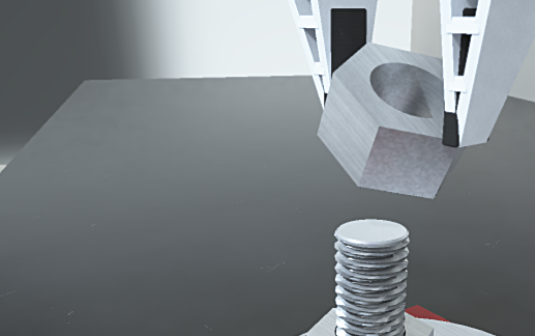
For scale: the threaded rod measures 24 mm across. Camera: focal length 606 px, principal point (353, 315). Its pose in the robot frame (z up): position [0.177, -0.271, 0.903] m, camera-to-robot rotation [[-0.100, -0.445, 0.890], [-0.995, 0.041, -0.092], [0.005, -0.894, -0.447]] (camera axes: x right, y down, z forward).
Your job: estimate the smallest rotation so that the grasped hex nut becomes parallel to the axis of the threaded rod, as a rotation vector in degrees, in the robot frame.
[-12, 27, 0]
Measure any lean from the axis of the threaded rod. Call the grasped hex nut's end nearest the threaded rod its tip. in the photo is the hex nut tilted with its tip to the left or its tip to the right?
left
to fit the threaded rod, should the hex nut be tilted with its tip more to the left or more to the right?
right
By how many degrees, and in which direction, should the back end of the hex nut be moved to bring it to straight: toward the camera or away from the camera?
26°, away from the camera
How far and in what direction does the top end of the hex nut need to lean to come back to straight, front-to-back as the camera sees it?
26° away from the camera
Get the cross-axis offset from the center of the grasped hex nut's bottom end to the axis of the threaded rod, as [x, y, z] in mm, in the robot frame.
[-0.4, 4.9, 0.0]
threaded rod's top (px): (372, 229)
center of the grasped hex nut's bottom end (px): (389, 148)
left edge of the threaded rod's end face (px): (337, 229)
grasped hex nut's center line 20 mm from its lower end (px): (412, 90)
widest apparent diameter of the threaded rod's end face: 69 px
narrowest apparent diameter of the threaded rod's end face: 22 px
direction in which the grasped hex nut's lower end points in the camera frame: [-0.26, 0.58, 0.77]
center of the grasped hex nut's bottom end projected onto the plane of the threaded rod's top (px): (387, 229)
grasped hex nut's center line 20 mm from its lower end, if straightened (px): (392, 76)
